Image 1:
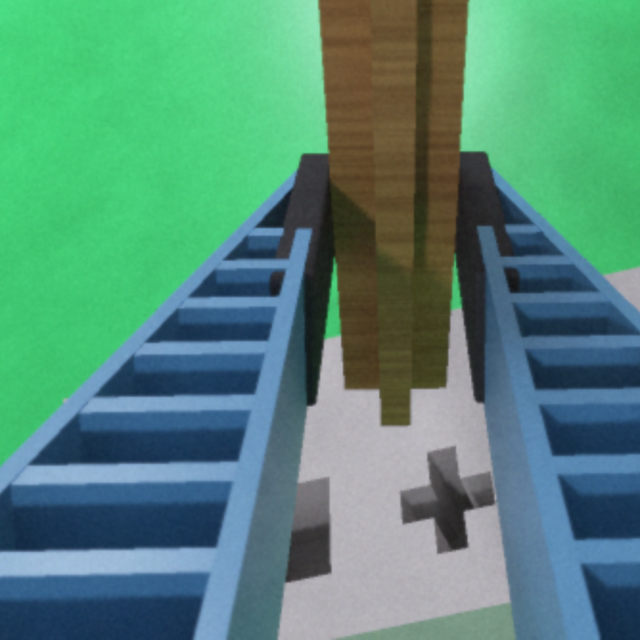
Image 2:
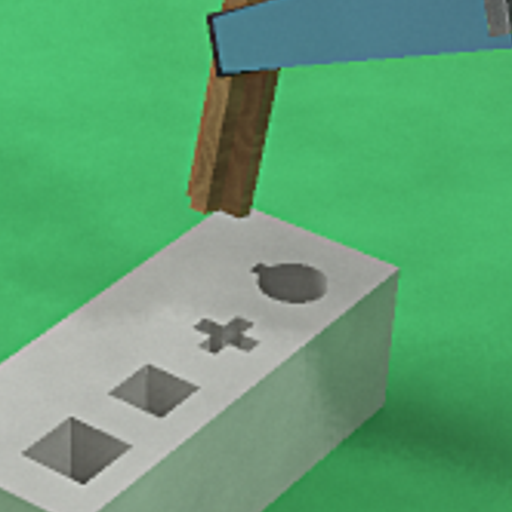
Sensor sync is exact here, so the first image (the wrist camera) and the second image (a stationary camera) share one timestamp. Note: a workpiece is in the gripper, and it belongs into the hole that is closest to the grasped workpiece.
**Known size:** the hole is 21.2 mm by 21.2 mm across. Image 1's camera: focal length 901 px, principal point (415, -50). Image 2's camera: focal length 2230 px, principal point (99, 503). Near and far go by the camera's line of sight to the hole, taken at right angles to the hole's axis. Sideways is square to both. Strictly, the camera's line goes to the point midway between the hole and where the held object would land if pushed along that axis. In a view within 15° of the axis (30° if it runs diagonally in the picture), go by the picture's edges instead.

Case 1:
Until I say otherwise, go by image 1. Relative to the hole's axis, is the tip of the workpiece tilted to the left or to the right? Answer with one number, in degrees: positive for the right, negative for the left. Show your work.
Tip at (395, 375)
50 mm back along its center line: (394, 214)
If it were straight, that would be at (319, 226)
The difference has a component of 71.5 px to the right
At about 6.14 px/mm, that's 71.5 / 6.14 = 11.6 mm
Its rear end leans asin(11.6 / 50) = 13° that way, so its tip points to the left
Final answer: -13
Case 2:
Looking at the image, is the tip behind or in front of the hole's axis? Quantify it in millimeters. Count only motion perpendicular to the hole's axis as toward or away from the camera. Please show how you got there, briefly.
Image 1: tip at (395, 375), hole at (446, 497)
Image 2: tip at (218, 205), hole at (226, 335)
Let g be the gap along the axis, d the offset away from image 1's camera, and s the offset to the right in image 1
s ≈ 2.2 mm
In image 1 it looks 22.9 mm out along the axis: 0.41 g + 0.91 d - 0.01 s = 22.9
In image 2 it looks 38.4 mm out along the axis: 0.82 g + 0.12 d + 0.56 s = 38.4
Solving: g = 44.6 mm, d = 5.1 mm
Final answer: 5.1 mm behind
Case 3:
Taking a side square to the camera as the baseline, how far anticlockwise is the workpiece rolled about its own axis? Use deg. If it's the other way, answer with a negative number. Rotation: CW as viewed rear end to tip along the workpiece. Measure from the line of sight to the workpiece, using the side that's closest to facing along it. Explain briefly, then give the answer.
Across its tip, its midline runs from (345, 375) to (445, 374)
Square to the camera, that would run from (345, 375) to (445, 374)
So it's rolled about 0°
Final answer: 0
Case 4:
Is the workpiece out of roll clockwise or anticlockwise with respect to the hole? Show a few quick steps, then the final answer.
Across its tip, its midline runs from (345, 375) to (445, 374)
Matched to the hole, that would run from (345, 379) to (445, 370)
So it's rolled about 4° clockwise
Final answer: clockwise
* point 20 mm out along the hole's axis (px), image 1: (426, 458)
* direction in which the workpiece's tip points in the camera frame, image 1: [-0.01, 0.81, 0.58]
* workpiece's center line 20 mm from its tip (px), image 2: (230, 142)
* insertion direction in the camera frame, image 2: [-0.01, 0.77, 0.63]
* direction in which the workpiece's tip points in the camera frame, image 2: [-0.16, 0.87, 0.46]
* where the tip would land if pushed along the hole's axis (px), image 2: (211, 328)
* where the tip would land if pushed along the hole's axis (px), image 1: (444, 471)
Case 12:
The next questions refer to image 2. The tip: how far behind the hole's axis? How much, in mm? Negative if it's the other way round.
3.2
